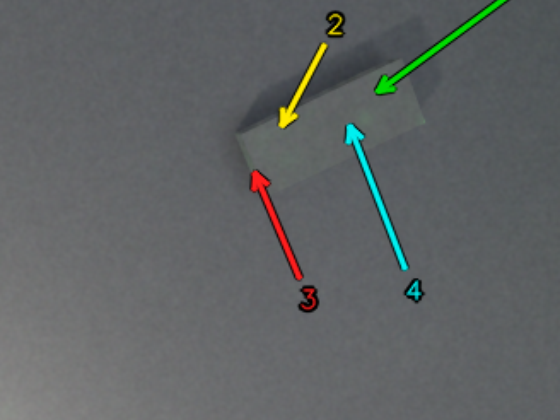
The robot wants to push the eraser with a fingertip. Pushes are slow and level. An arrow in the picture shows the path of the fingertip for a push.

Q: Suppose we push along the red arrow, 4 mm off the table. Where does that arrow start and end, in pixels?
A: From [299, 277] to [255, 173]

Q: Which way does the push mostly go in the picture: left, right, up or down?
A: up

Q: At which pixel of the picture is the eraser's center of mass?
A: [327, 128]

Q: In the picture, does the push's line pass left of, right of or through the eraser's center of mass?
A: Left of it

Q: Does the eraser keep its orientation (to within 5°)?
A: No
